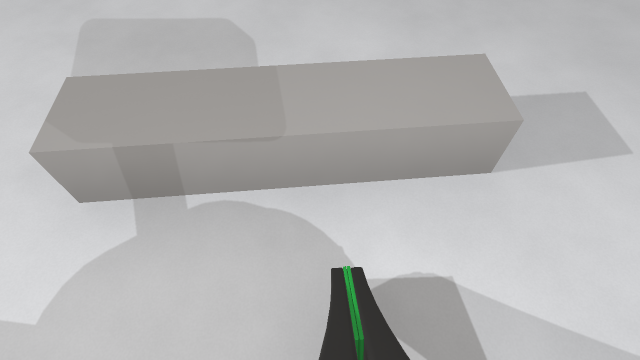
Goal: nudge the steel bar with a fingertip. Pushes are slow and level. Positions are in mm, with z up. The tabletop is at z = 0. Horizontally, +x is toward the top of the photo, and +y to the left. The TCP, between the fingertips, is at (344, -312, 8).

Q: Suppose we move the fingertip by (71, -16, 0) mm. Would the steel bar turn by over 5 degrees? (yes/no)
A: yes

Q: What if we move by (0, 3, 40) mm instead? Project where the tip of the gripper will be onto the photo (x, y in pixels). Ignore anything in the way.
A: (342, 225)

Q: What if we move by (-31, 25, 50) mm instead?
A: (227, 357)

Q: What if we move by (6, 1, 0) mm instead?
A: (341, 268)
